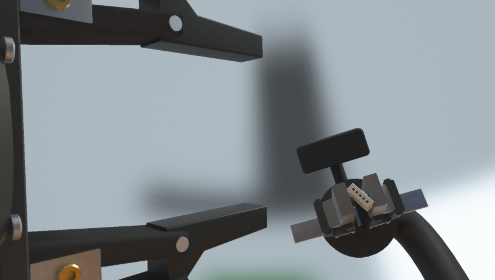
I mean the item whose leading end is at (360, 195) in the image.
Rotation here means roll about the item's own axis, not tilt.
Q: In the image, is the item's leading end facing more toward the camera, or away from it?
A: toward
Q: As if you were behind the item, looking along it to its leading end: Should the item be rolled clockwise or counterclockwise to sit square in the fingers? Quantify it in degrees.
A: 30 degrees counterclockwise
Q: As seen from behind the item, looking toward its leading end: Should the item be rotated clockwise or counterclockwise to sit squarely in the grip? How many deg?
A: 30 degrees counterclockwise
